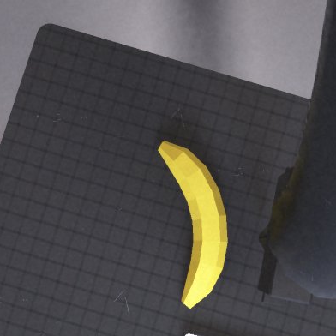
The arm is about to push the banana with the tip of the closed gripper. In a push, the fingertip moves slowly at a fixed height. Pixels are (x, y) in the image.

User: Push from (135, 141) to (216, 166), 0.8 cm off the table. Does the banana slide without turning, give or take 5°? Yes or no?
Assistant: No
